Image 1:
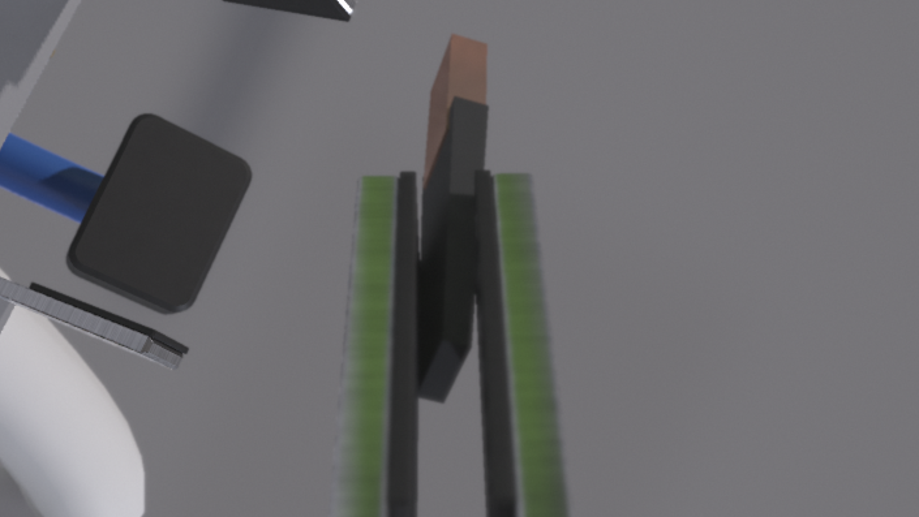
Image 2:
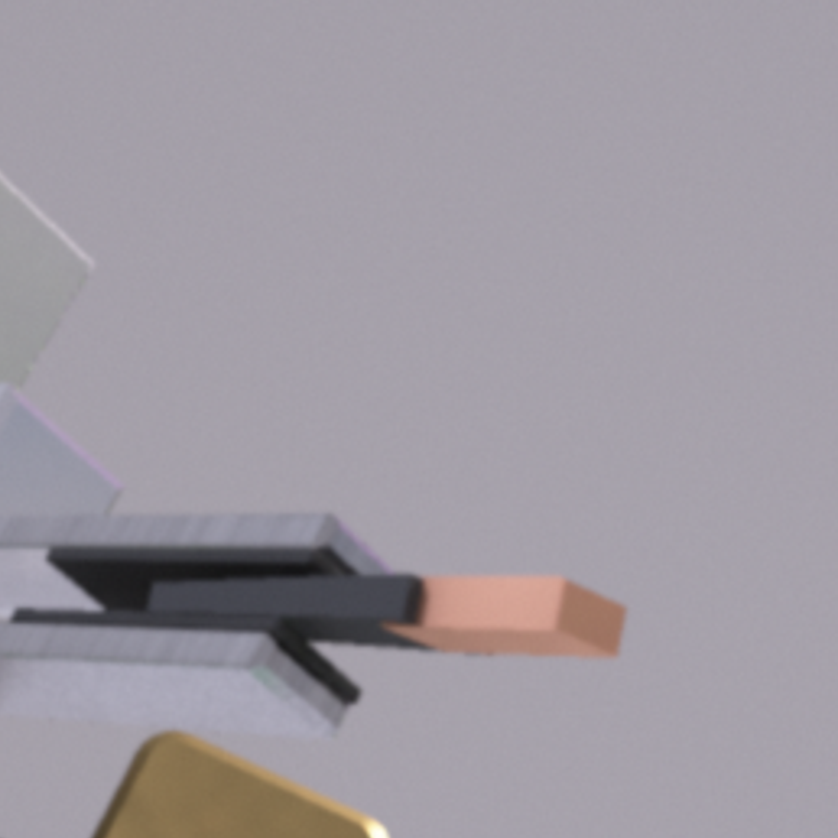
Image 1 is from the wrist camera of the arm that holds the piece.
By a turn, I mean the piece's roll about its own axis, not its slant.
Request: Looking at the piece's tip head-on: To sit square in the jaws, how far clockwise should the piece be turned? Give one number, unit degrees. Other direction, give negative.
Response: 18

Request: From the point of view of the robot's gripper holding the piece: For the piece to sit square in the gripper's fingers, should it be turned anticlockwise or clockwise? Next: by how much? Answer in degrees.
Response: 18° anticlockwise

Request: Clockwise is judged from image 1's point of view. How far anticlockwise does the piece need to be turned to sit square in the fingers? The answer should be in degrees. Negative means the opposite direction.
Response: 18
